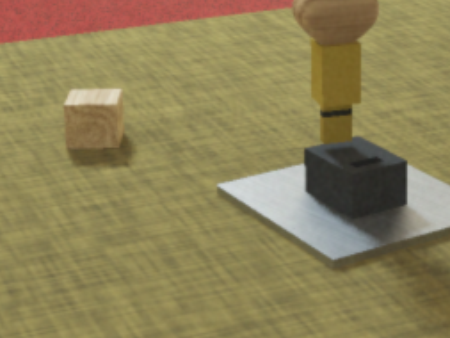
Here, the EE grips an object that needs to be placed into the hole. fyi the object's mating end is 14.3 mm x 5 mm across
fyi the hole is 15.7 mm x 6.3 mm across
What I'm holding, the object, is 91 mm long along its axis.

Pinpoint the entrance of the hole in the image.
[366, 162]
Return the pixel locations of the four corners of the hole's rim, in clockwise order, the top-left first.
[348, 163], [376, 156], [384, 160], [356, 167]
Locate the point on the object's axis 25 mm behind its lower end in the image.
[336, 90]
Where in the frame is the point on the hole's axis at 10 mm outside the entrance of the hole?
[366, 141]
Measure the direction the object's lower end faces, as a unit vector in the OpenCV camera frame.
[0.01, 0.96, 0.28]
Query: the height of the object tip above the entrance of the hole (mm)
3.0
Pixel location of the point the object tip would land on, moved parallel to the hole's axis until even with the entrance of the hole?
[336, 147]
